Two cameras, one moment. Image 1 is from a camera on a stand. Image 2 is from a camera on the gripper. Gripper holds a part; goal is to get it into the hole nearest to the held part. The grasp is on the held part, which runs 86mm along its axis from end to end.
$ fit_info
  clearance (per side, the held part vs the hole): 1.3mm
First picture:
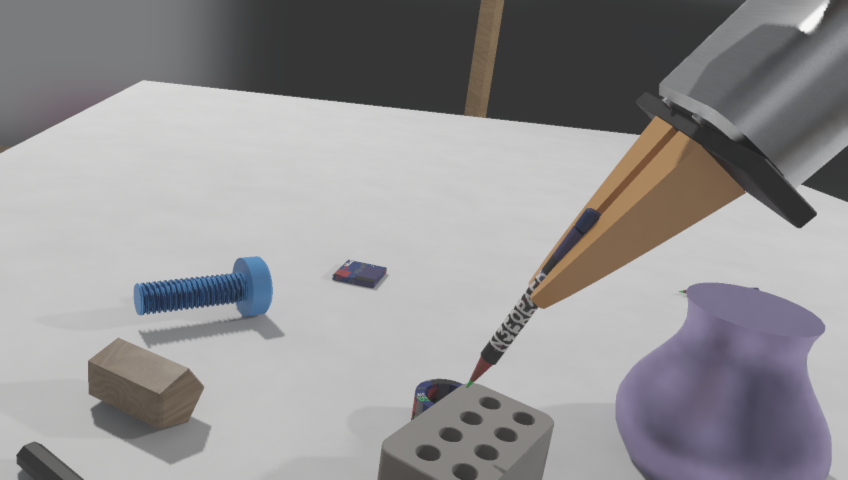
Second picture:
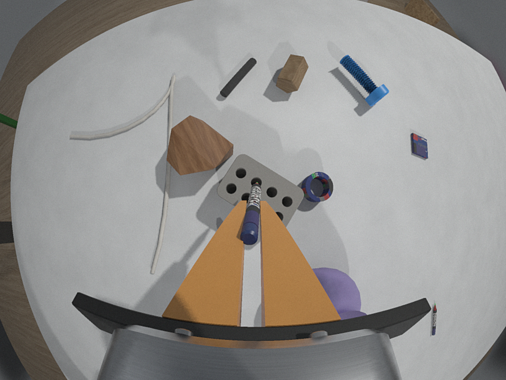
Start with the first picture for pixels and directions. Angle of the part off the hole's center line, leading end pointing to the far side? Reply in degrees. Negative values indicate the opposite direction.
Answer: 3

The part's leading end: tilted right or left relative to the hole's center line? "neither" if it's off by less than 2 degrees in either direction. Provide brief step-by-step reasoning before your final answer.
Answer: Leading end at (466, 387)
50 mm back along its center line: (538, 290)
If it were straight, that would be at (487, 268)
The difference has a component of 54.2 px right
At about 2.75 px/mm, that's 54.2 / 2.75 = 19.7 mm
Its top leans asin(19.7 / 50) = 23° that way, so its leading end points left
Final answer: Left

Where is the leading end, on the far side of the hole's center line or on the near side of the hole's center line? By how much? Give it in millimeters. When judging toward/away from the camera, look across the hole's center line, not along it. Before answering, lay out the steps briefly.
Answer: Leading end at (466, 387), hole at (450, 434)
Gap along the axis ≈ 22.3 mm
Pushed straight in, it lands at (458, 436)
Its miss has a component of 0.2 px to the near side
Scale that way ≈ 1.41 px/mm
Offset = 0.2 / 1.41 = 0.1 mm
Final answer: 0.1 mm to the near side
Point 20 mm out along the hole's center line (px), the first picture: (458, 390)
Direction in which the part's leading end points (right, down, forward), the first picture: [-0.50, 0.78, 0.37]
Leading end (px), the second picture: (257, 182)
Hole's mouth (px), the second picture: (256, 182)
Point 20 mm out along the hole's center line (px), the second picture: (257, 179)
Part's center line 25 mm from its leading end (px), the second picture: (255, 192)
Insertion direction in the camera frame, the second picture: [-0.03, 0.10, 0.99]
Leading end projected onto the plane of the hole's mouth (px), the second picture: (255, 185)

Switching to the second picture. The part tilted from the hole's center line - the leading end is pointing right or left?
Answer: Right

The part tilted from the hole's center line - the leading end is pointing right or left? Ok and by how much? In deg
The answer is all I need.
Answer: 5 degrees right
